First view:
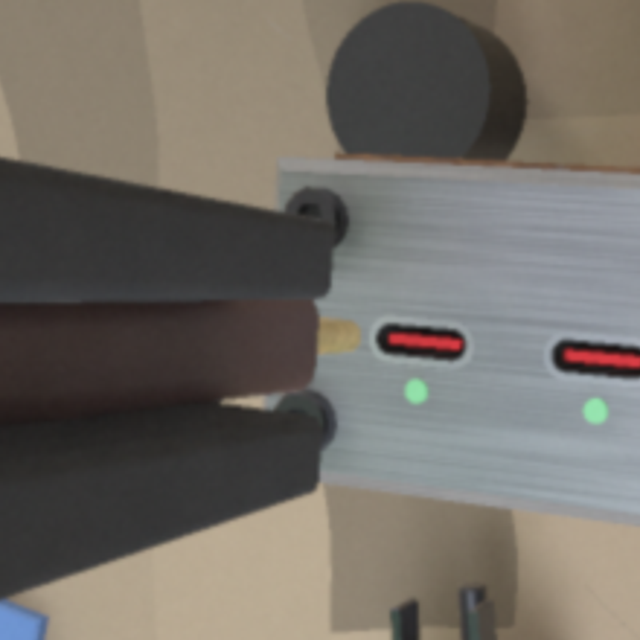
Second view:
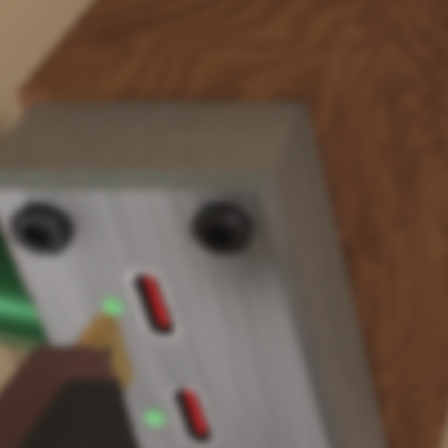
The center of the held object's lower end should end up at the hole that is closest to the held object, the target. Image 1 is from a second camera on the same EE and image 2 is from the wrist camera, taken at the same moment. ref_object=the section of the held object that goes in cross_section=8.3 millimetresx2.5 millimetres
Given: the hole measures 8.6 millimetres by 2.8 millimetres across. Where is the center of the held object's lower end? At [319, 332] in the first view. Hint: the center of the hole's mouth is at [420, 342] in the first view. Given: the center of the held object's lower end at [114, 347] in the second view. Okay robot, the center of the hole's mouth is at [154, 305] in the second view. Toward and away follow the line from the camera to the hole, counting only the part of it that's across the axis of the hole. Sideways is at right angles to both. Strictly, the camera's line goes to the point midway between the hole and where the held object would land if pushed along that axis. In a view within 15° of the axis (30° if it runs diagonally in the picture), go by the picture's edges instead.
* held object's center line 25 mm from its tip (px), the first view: [57, 346]
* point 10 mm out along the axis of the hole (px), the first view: [363, 349]
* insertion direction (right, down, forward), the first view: [0.30, -0.02, 0.95]
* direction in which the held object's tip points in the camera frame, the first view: [0.42, 0.00, 0.91]
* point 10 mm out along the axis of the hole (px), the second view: [116, 373]
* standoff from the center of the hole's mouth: 10.3 mm
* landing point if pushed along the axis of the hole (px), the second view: [153, 276]
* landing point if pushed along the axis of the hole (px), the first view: [382, 326]
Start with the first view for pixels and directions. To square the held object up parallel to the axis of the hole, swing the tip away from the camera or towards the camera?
away
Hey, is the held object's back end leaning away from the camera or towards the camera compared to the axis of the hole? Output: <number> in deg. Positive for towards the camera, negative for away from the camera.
-7
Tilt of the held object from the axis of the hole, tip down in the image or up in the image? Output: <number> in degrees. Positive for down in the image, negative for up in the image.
2
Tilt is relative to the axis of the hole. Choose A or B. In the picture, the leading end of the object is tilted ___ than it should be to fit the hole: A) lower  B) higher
A
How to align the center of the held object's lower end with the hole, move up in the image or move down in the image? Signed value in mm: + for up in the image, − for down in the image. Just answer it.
-1.7
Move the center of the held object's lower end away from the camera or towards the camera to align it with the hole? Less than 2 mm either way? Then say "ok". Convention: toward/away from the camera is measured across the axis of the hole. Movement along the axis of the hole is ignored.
towards
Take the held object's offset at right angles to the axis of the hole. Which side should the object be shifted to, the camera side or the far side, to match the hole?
The camera side, 3.5 mm.
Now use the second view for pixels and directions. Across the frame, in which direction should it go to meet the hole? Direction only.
right
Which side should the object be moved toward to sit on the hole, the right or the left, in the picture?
right
